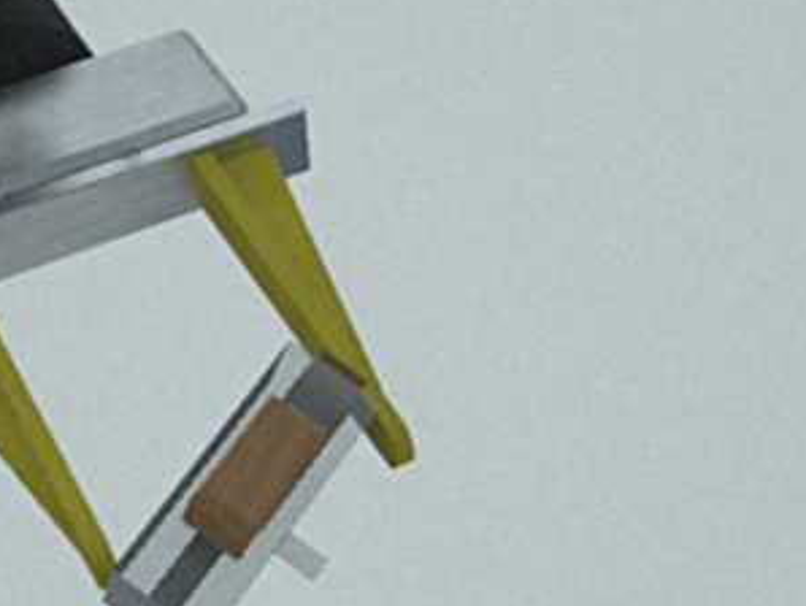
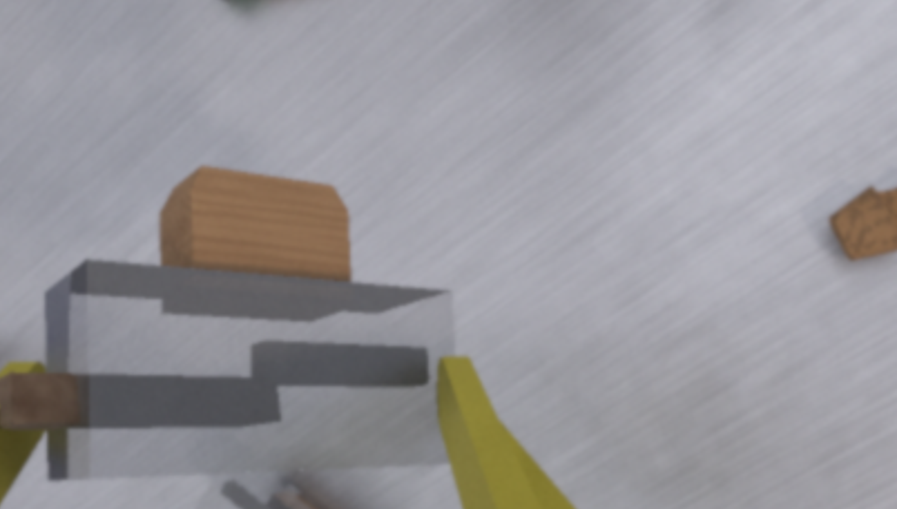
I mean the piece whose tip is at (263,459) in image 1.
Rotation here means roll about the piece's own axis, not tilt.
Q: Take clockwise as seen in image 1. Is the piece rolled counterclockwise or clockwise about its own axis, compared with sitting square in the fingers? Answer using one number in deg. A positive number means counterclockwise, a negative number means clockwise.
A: 30
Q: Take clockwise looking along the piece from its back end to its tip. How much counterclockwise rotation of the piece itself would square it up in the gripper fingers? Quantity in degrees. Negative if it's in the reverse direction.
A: 30
